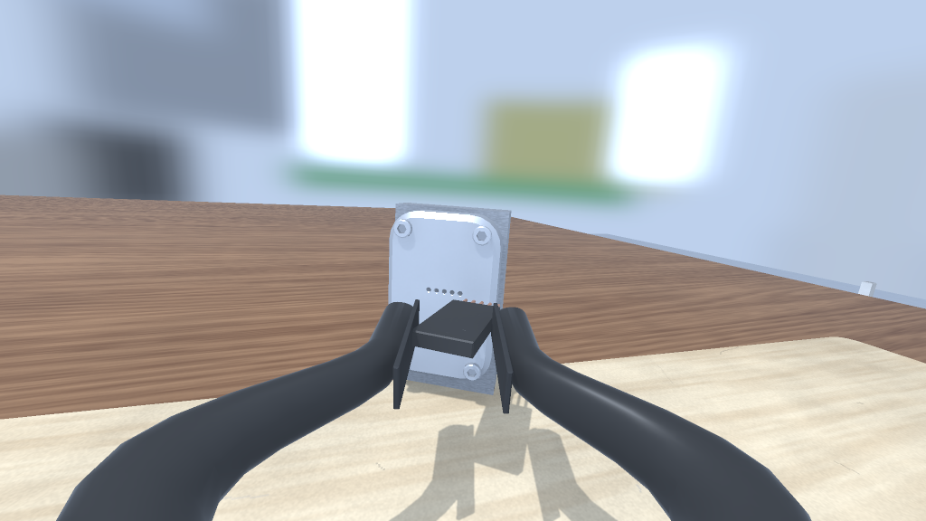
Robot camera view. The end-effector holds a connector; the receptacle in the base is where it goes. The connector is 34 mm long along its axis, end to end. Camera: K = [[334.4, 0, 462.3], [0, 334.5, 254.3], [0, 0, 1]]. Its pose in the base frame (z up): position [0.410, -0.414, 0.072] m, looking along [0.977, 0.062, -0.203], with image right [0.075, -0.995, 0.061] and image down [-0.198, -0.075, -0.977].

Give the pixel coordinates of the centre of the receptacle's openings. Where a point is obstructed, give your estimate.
x=444, y=291
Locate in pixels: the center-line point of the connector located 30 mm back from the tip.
x=448, y=337
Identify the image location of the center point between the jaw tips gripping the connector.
x=455, y=316
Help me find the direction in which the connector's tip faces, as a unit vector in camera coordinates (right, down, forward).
[0.30, -0.11, 0.95]
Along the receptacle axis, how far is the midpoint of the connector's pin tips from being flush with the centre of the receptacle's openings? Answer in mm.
1 mm
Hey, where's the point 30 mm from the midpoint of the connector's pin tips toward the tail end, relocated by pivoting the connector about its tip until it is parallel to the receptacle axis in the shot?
x=461, y=348
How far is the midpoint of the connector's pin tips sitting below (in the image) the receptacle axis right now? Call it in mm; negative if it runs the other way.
+2
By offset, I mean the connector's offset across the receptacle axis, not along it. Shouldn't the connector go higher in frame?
Yes
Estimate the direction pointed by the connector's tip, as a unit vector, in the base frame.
[0.97, -0.23, -0.06]
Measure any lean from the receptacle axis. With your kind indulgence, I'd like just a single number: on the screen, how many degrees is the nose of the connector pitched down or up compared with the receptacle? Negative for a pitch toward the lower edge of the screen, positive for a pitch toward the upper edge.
-4.0°
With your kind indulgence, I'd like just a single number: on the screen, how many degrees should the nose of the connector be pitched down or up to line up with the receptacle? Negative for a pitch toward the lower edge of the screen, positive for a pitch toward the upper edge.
+4.0°
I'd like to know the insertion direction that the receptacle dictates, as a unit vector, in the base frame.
[0.99, -0.13, 0.00]
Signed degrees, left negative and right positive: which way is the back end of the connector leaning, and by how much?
-5.9°
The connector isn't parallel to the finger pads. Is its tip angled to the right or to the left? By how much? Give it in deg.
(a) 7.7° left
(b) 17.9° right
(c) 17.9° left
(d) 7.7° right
b
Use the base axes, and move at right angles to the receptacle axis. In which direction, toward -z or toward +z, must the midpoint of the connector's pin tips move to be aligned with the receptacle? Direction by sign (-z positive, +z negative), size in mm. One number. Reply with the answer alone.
-1
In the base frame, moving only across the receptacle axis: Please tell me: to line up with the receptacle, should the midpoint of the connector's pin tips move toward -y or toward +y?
+y
